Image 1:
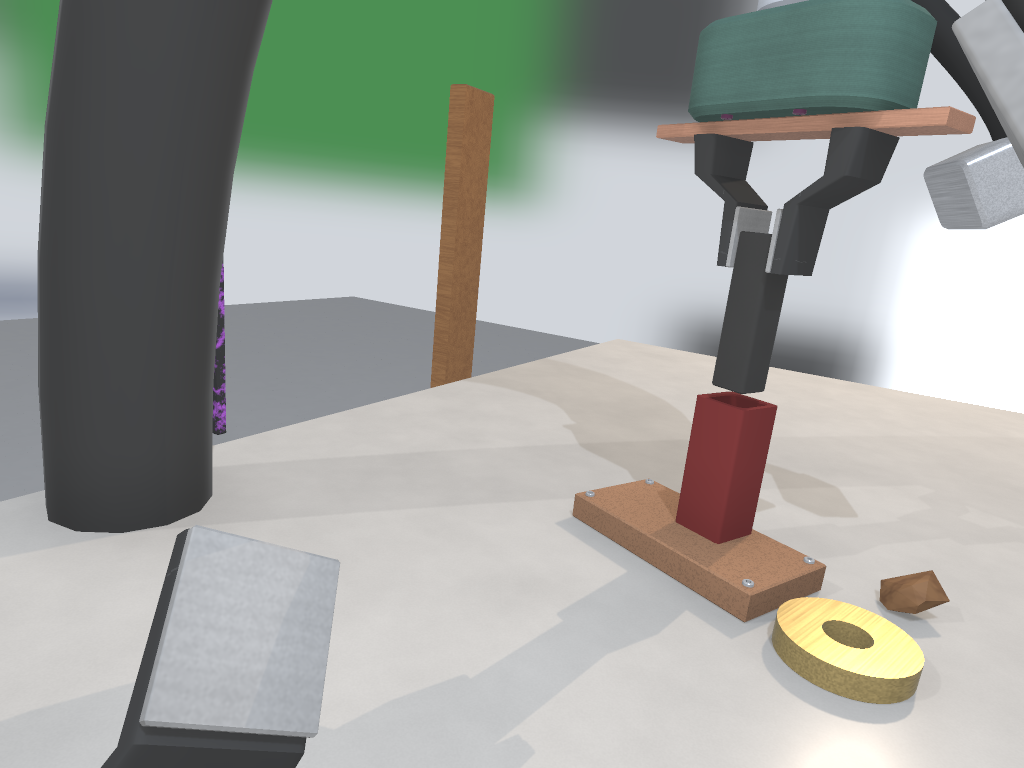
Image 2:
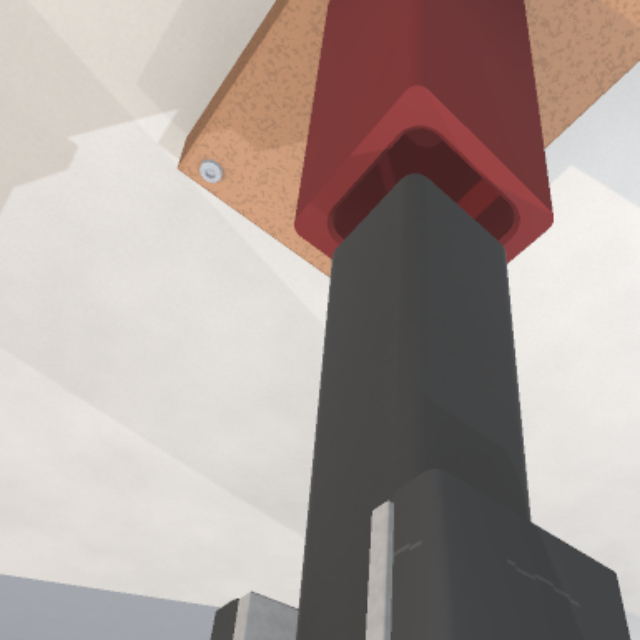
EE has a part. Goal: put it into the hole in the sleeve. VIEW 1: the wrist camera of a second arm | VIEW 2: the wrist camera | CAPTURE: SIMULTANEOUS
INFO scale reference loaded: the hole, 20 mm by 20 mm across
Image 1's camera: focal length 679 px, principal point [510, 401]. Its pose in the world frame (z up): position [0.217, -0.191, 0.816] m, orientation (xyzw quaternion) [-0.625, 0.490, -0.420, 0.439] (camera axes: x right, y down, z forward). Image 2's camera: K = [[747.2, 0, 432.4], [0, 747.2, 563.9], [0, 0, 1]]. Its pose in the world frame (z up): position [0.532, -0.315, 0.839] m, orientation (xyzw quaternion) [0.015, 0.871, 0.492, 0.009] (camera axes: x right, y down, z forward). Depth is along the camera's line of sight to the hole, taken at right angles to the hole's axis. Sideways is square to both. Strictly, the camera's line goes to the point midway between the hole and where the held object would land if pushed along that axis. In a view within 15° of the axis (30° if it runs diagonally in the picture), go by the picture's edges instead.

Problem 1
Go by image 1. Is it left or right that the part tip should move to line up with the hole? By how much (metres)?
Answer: right, 0.0008 m
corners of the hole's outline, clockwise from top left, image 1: [706, 396], [732, 393], [768, 404], [741, 408]
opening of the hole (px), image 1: [737, 400]
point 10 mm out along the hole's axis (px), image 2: [422, 270]
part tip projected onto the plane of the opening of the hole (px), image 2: [419, 228]
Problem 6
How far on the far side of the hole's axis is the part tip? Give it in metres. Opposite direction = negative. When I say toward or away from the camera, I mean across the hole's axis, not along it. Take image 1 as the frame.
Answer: 0.0005
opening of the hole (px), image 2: [423, 223]
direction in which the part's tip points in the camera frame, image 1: [-0.10, 0.96, 0.27]
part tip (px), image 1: [737, 388]
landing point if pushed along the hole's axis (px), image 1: [735, 399]
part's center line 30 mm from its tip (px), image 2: [418, 419]
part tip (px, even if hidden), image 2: [418, 254]
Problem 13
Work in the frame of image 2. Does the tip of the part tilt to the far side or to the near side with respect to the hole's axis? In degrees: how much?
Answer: 0°
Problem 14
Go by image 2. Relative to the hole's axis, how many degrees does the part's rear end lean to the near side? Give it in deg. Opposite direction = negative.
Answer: 0
